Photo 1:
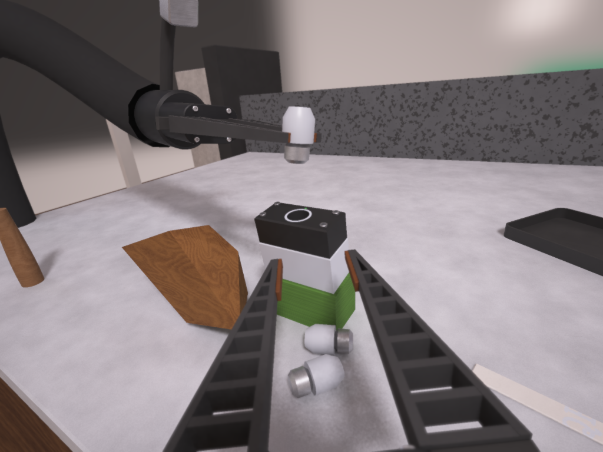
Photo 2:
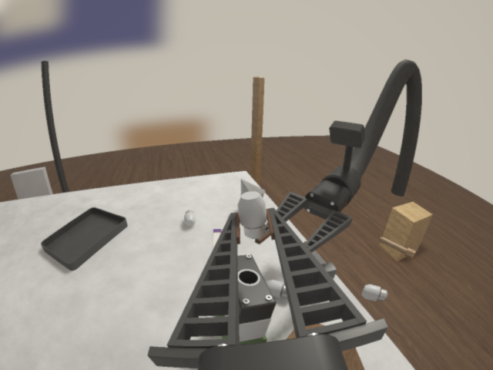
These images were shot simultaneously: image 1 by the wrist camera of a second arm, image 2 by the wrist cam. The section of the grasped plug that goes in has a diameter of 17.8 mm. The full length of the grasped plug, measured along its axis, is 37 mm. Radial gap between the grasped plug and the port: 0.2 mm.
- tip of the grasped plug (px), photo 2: [255, 234]
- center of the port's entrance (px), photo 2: [248, 277]
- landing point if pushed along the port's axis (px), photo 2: [247, 272]
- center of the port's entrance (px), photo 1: [298, 215]
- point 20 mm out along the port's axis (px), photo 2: [251, 261]
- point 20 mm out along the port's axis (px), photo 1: [294, 192]
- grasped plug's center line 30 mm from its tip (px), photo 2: [251, 203]
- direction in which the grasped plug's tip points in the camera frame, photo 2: [0.12, 0.91, 0.40]
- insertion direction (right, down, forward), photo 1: [0.13, 0.86, 0.49]

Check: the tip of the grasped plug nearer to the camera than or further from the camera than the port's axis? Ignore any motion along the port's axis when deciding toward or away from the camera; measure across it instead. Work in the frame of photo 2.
further
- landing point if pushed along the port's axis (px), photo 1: [304, 217]
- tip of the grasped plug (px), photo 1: [296, 162]

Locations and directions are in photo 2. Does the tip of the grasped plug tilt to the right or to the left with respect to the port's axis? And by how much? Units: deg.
right, 15°

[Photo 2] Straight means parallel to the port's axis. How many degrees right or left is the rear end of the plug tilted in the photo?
15° left.
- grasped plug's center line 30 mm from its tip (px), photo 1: [299, 117]

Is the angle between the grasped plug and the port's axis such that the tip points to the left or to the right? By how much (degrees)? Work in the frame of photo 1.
left, 12°

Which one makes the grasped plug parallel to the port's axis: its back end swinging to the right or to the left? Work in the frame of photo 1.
left
